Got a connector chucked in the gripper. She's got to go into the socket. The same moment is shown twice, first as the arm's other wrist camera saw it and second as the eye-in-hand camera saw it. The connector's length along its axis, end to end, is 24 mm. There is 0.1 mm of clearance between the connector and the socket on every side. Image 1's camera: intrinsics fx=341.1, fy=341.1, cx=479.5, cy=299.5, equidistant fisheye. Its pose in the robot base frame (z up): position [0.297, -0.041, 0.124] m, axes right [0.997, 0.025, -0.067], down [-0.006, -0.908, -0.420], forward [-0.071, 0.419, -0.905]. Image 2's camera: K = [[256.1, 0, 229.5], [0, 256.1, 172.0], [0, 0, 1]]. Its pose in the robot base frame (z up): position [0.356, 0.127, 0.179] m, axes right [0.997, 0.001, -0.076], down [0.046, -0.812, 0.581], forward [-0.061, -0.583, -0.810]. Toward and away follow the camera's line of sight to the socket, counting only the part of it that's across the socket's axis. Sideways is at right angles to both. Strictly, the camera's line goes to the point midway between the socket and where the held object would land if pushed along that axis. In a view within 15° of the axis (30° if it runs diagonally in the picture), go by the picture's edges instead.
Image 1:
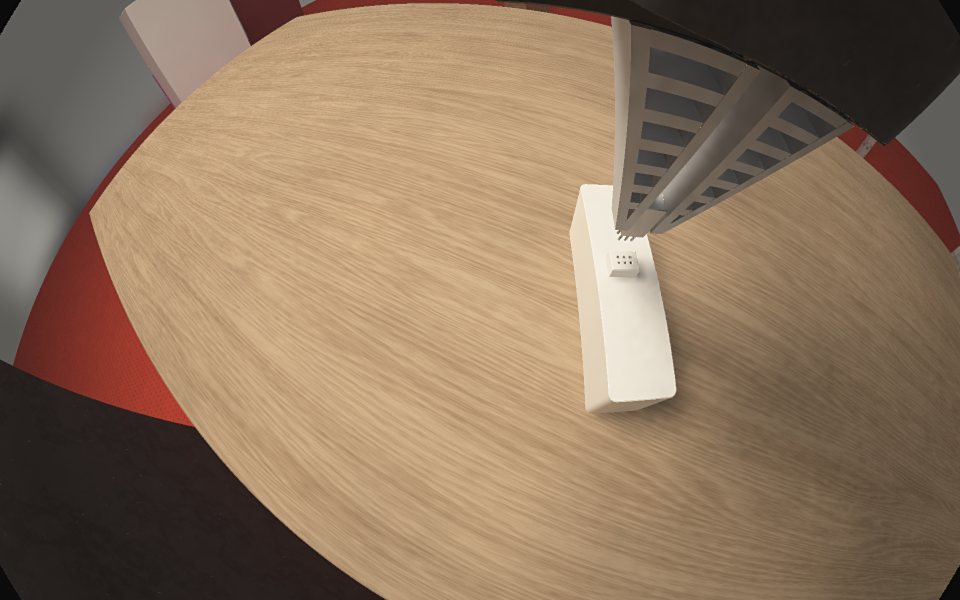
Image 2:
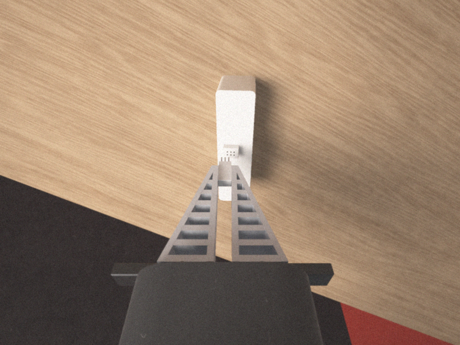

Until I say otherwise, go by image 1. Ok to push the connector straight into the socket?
No. Tilt the connector's rear end 8 deg to the left and 4 deg away from the viewer, pivoting on its tip. Move the connector 4.1 mm to the right. Then push it straight in.
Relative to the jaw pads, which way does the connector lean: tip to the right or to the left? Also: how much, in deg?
0 deg
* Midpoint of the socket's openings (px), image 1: (624,259)
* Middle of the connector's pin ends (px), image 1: (624,236)
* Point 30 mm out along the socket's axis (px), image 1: (650,211)
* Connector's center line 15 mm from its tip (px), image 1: (641,216)
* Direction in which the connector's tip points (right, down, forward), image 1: [-0.01, 0.29, 0.96]
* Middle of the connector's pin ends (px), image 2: (225,158)
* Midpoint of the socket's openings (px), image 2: (230,153)
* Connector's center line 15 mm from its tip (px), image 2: (224,173)
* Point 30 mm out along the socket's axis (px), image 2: (227,177)
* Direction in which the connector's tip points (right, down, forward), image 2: [0.00, -0.69, 0.72]
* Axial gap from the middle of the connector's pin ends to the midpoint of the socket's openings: 11.7 mm
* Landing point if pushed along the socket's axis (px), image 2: (226,150)
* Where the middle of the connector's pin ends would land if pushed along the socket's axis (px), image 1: (616,253)
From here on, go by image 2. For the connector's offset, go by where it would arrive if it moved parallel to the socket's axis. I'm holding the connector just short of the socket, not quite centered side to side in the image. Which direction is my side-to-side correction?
Rightward.
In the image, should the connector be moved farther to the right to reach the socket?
Yes
